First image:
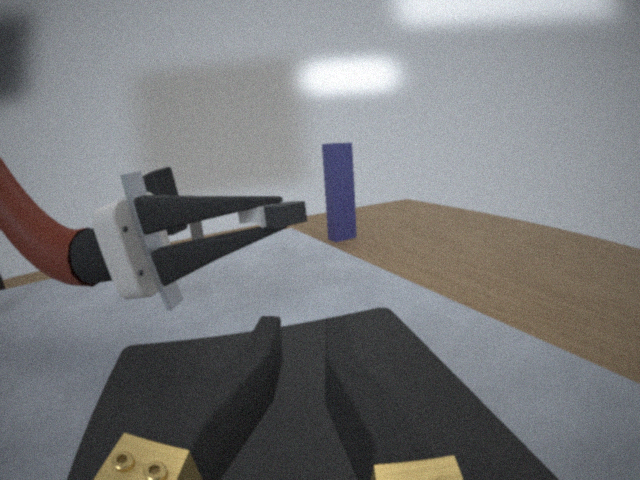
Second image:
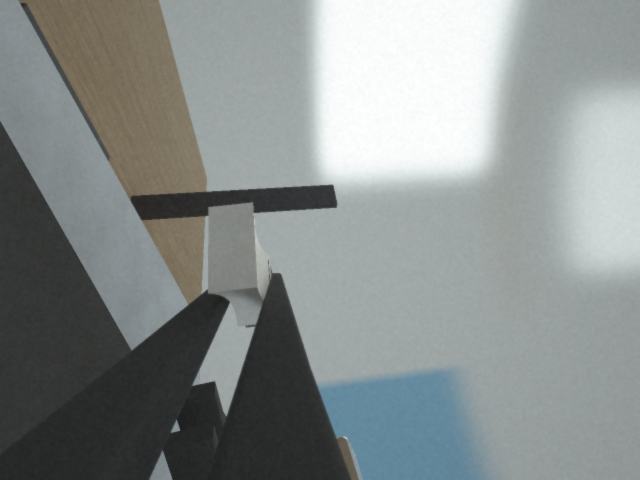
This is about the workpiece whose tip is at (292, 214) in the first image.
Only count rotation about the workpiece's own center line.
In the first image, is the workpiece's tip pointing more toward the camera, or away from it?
toward
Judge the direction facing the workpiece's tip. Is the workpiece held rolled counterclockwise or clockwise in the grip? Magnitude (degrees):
clockwise, 7°
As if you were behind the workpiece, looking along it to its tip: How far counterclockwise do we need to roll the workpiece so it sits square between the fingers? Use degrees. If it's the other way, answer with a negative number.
-7
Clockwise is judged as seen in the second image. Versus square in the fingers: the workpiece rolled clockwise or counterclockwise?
counterclockwise
